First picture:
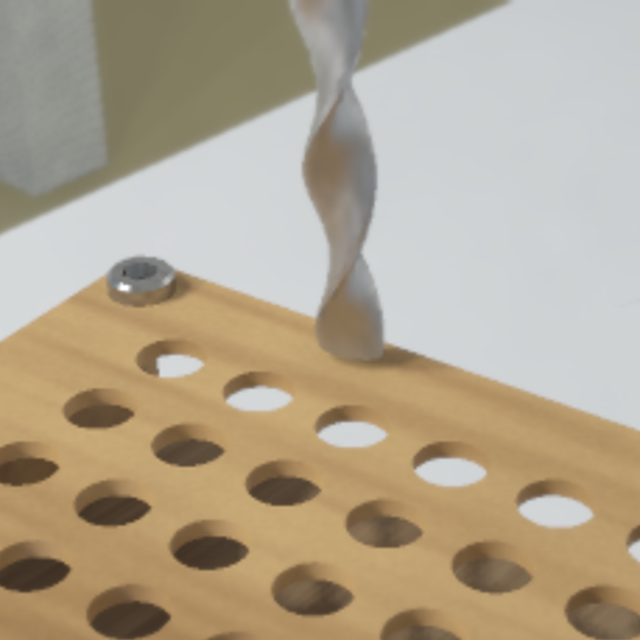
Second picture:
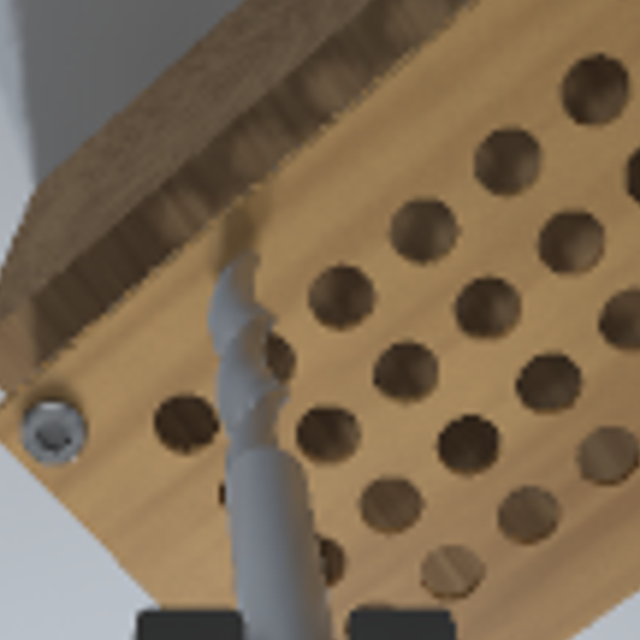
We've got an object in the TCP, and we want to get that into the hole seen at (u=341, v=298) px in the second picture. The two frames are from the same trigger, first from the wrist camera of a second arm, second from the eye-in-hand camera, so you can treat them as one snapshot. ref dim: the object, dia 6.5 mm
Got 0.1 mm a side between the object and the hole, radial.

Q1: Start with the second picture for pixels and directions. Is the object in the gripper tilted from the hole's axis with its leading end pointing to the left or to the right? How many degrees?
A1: left, 4 deg
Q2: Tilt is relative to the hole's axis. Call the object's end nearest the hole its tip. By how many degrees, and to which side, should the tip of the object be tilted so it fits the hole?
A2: 4° to the right
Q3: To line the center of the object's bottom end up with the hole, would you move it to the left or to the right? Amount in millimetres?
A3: right, 10.3 mm
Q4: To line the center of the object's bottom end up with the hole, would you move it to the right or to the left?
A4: right
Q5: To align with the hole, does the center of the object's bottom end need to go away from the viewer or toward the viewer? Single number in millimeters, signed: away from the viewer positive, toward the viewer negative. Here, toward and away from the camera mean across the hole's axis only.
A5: 3.1
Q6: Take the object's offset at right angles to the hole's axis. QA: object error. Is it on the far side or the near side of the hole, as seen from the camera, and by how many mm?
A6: Near side, 3.1 mm
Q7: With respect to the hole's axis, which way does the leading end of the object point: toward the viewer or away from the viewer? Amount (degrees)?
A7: toward, 4 deg
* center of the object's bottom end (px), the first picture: [350, 348]
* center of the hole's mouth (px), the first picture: [352, 426]
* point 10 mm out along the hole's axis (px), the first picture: [352, 327]
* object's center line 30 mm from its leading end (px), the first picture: [330, 43]
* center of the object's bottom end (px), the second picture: [236, 275]
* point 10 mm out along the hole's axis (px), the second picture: [345, 330]
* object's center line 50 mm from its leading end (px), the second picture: [270, 516]
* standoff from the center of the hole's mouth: 1.4 mm
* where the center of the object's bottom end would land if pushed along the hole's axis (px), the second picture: [237, 271]
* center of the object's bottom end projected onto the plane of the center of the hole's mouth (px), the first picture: [350, 361]
